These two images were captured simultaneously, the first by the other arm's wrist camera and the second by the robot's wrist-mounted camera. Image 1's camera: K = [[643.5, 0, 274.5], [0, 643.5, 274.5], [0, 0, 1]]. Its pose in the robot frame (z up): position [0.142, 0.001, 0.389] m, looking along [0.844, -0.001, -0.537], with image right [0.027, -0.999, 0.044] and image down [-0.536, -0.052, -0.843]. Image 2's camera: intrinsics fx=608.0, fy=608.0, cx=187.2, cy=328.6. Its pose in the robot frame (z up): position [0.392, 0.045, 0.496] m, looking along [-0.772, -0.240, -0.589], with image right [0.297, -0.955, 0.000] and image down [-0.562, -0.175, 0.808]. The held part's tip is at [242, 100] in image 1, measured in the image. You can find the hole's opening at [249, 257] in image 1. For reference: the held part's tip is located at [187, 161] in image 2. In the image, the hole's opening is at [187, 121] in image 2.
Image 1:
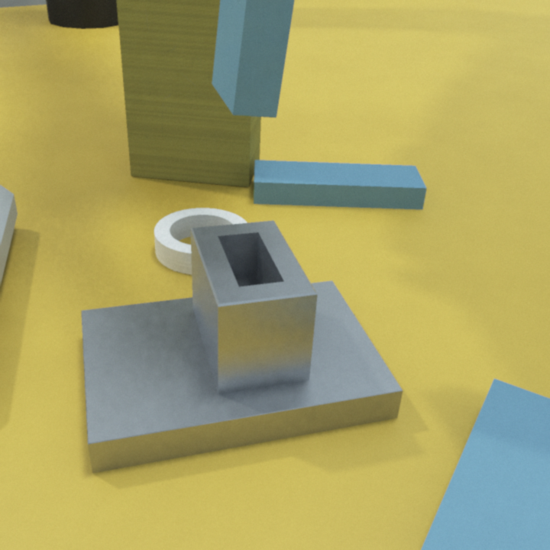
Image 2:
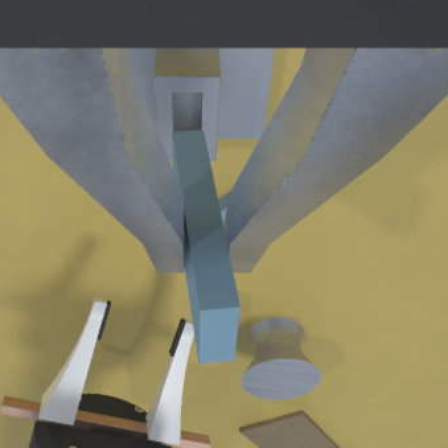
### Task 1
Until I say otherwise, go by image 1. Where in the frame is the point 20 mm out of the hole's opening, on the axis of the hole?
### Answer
[251, 177]
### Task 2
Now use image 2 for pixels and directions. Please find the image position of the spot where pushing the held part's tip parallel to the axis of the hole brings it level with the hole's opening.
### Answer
[187, 96]
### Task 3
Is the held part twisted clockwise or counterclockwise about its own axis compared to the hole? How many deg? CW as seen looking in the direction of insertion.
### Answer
0.0°
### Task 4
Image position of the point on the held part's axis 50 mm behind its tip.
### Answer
[209, 286]
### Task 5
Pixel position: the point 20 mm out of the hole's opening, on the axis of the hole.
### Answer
[187, 158]
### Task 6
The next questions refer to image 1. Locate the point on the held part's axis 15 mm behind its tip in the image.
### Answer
[251, 27]
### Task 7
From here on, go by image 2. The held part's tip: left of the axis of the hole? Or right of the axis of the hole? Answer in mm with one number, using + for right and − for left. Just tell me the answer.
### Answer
0
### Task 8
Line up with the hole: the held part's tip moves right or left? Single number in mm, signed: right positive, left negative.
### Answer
0
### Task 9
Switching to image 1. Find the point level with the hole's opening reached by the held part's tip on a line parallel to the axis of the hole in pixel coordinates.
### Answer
[240, 237]
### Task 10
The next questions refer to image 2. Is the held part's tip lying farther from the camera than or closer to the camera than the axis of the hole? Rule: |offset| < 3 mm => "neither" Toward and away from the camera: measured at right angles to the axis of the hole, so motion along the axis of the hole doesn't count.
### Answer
closer
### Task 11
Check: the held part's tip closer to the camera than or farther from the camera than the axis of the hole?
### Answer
closer
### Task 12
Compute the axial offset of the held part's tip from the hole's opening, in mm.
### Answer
34 mm
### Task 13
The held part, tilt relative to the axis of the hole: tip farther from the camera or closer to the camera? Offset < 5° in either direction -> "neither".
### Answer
neither
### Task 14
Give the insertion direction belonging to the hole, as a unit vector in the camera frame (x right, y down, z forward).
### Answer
[0.00, -0.81, 0.59]
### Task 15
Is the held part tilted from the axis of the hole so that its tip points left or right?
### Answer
left
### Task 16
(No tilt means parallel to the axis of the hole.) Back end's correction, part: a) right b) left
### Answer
b
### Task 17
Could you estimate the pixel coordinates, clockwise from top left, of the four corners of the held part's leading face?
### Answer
[171, 131], [203, 129], [202, 188], [173, 190]
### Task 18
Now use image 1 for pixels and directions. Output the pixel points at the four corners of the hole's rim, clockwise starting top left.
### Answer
[217, 236], [258, 232], [284, 281], [238, 286]
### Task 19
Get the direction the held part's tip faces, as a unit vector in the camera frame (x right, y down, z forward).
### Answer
[-0.15, 0.85, 0.50]
